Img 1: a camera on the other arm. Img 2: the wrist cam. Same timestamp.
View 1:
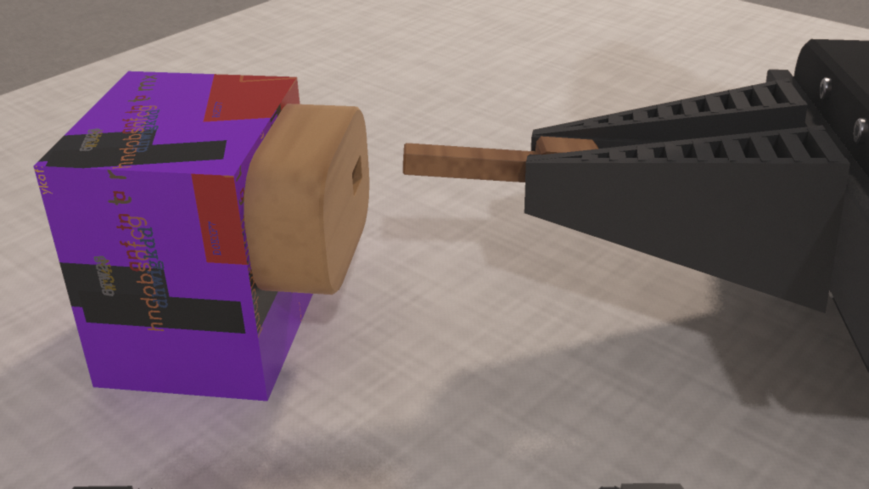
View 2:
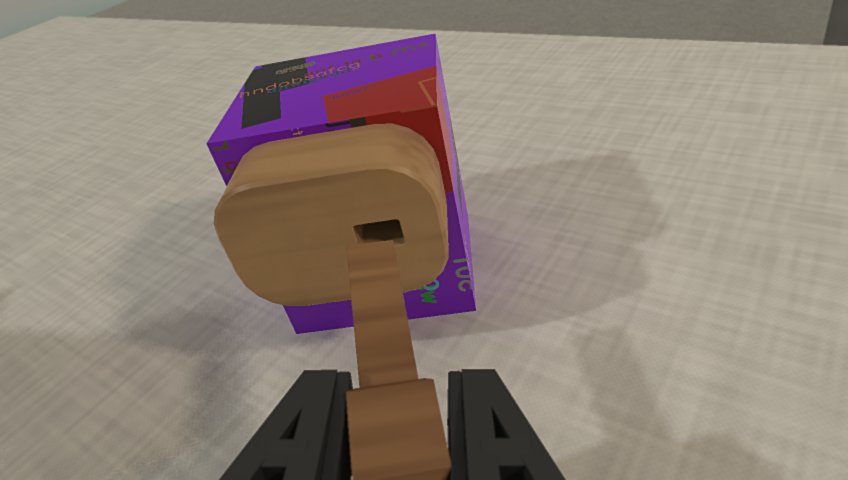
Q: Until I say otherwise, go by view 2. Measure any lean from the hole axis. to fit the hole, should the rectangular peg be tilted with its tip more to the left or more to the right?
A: right

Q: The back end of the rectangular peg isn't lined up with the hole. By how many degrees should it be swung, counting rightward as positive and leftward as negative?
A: -10°

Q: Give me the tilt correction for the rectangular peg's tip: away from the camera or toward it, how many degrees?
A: Away from the camera, 3°

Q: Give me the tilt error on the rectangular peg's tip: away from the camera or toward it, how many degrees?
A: Toward the camera, 3°

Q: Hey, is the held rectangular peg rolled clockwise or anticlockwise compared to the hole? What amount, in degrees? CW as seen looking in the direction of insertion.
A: 10 degrees clockwise

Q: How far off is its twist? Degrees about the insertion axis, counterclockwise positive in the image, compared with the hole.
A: -10

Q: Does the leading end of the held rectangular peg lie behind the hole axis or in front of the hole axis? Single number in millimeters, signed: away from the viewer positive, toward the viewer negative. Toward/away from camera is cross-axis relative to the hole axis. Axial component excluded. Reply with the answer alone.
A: -5

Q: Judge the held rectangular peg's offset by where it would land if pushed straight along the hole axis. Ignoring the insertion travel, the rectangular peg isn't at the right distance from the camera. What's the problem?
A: It's too close to the camera.
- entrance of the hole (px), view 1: (357, 175)
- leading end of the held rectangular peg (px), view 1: (403, 158)
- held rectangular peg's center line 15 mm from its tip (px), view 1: (470, 162)
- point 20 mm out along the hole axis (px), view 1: (444, 180)
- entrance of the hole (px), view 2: (379, 235)
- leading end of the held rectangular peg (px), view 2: (370, 251)
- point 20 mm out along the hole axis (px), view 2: (370, 309)
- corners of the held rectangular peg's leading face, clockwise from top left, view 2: (347, 244), (391, 239), (392, 257), (350, 263)
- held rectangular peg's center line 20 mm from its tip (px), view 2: (383, 343)
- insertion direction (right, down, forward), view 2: [0.00, -0.61, 0.79]
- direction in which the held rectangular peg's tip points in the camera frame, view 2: [-0.17, -0.66, 0.73]
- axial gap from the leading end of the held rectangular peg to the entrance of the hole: 11 mm
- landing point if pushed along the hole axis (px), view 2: (375, 215)
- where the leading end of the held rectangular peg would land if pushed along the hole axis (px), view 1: (356, 156)
